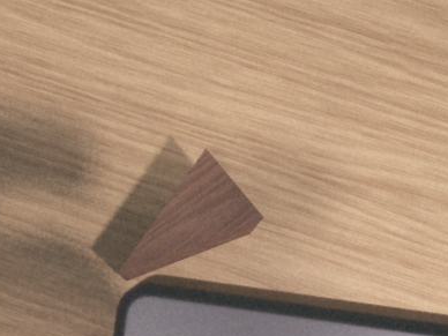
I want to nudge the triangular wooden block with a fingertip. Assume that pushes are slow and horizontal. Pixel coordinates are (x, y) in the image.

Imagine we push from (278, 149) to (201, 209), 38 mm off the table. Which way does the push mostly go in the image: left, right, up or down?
left

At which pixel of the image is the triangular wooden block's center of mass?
(194, 221)

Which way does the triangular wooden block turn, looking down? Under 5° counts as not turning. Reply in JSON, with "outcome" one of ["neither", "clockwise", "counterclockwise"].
{"outcome": "neither"}
